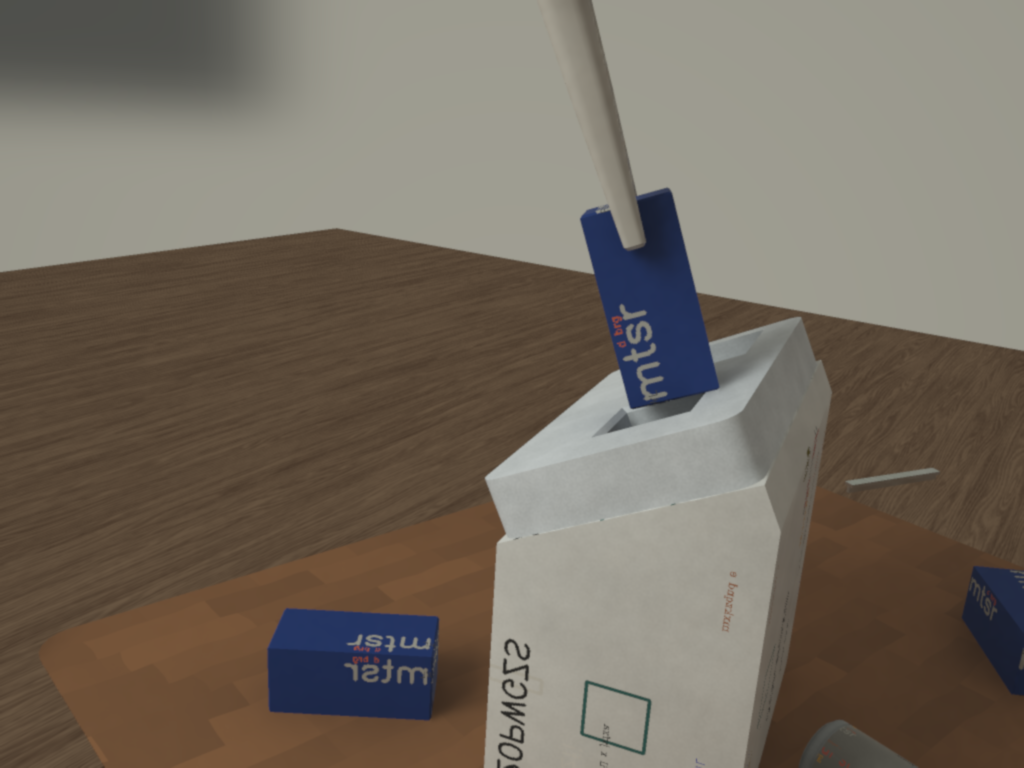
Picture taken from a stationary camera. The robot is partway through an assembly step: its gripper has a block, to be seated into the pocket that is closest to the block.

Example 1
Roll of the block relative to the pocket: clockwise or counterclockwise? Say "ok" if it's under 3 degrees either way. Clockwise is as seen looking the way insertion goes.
Counterclockwise

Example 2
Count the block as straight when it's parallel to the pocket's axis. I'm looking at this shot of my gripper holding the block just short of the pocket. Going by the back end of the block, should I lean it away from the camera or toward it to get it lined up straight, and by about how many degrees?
Away from the camera, 4°

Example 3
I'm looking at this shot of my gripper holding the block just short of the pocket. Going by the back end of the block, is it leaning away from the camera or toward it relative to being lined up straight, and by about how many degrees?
Toward the camera, 4°

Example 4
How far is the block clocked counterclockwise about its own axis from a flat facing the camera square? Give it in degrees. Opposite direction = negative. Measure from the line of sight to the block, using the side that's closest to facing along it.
-2

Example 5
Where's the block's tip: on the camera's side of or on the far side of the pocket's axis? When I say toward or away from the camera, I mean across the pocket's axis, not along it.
Far side

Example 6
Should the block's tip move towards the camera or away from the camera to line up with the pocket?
Towards

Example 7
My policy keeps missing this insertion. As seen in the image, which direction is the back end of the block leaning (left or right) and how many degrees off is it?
Right, 5 degrees
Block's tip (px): (673, 388)
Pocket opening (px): (653, 409)
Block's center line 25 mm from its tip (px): (656, 321)
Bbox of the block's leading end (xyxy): [632, 369, 717, 409]
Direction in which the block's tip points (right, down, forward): [0.27, 0.94, 0.20]
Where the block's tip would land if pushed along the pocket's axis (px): (675, 395)
